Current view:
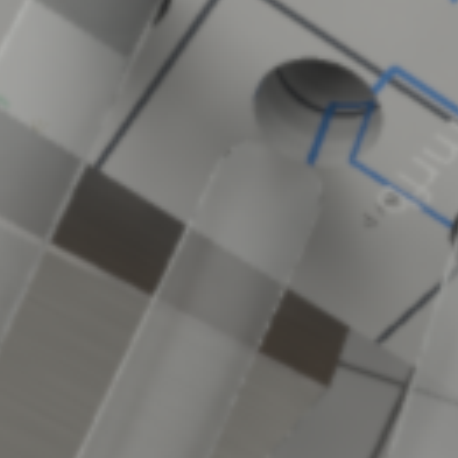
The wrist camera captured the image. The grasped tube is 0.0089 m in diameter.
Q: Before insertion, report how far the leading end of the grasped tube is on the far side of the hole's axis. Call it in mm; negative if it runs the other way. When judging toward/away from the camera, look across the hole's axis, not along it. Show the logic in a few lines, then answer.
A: Tip at (273, 177), hole at (317, 114)
Gap along the axis ≈ 2.6 mm
Pushed straight in, it lands at (282, 154)
Its miss has a component of 50.6 px to the far side
Scale that way ≈ 10.16 px/mm
Offset = 50.6 / 10.16 = 5.0 mm
Final answer: 5.0
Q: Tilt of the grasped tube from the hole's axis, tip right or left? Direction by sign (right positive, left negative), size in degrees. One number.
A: 3
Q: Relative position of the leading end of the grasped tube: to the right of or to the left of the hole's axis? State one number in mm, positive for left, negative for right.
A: 1.4
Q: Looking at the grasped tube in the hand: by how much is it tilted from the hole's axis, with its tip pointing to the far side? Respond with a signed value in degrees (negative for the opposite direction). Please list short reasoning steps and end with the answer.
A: Tip at (273, 177)
20 mm back along its center line: (176, 386)
If it were straight, that would be at (199, 365)
The difference has a component of 32.8 px to the far side
At about 8.78 px/mm, that's 32.8 / 8.78 = 3.7 mm
Its rear end leans asin(3.7 / 20) = 11° that way, so its tip points to the near side
Final answer: -11
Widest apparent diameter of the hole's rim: 132 px
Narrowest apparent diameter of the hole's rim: 105 px
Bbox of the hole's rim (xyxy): [253, 58, 382, 166]
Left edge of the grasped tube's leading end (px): (226, 156)
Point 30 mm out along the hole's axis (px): (203, 407)
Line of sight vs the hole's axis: 42°
